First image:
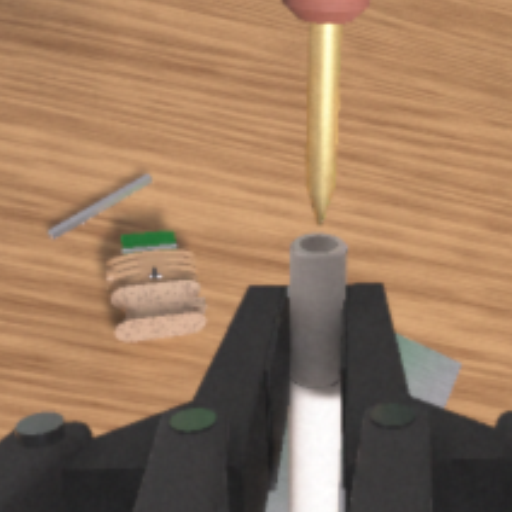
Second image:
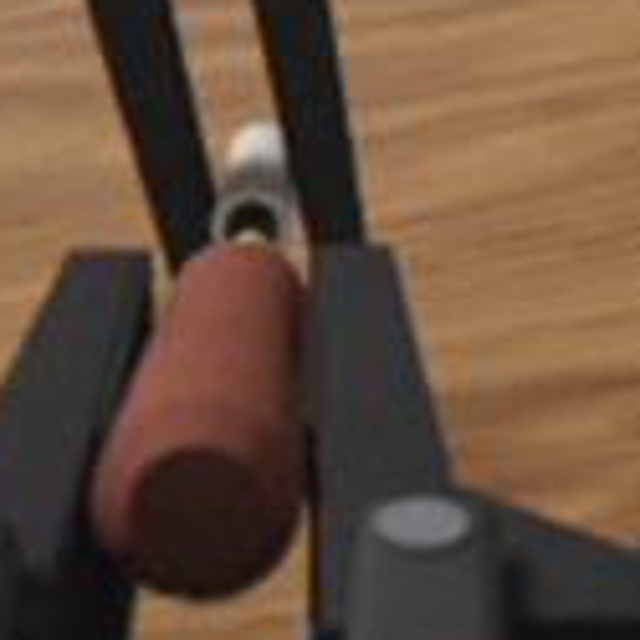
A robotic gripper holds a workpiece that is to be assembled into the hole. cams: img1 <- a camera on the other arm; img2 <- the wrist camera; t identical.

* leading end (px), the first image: (319, 225)
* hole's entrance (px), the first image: (318, 244)
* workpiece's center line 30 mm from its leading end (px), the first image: (325, 15)
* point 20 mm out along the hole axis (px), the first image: (321, 110)
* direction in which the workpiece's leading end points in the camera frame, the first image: [-0.07, 0.90, 0.43]
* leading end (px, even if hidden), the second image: (253, 243)
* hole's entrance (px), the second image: (251, 228)
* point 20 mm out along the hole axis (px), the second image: (245, 267)
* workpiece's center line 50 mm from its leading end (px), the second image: (228, 361)
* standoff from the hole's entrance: 2.5 mm
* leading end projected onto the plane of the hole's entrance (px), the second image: (254, 239)
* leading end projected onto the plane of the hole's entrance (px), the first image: (319, 240)
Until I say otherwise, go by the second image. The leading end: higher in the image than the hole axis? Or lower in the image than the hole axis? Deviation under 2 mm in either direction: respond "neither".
neither
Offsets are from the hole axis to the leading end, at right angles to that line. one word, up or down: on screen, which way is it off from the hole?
down
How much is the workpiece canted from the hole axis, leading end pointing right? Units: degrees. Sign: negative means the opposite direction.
1
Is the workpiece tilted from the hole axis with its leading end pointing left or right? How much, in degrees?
right, 1°
